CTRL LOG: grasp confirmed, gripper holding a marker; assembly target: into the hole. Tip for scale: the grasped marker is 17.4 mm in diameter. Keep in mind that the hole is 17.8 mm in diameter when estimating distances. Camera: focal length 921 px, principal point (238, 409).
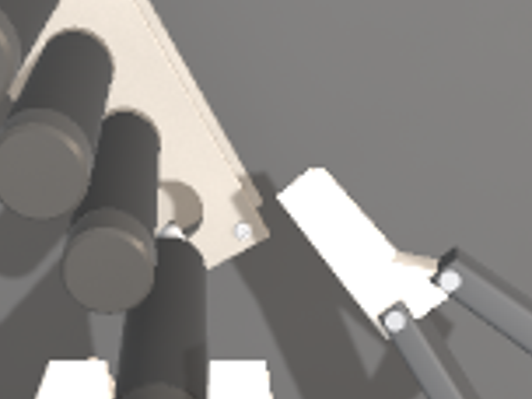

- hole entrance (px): (170, 212)
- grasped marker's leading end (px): (171, 223)
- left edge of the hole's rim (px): (136, 211)
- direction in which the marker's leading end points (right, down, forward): [-0.04, -0.55, 0.83]
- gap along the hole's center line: 6.3 mm
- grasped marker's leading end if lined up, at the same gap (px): (169, 221)
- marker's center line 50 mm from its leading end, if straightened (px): (170, 314)
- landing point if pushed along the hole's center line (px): (171, 214)
